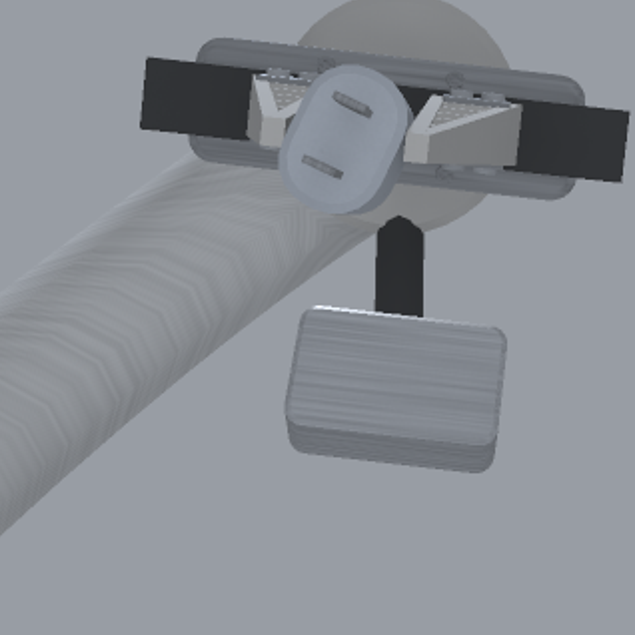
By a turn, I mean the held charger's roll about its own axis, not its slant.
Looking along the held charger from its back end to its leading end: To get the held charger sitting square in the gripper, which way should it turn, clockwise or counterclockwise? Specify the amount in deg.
Clockwise, 19.1°
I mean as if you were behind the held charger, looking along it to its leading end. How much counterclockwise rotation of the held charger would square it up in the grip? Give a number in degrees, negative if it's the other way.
-19.1
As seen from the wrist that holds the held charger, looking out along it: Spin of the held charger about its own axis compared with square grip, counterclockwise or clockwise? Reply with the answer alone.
Counterclockwise
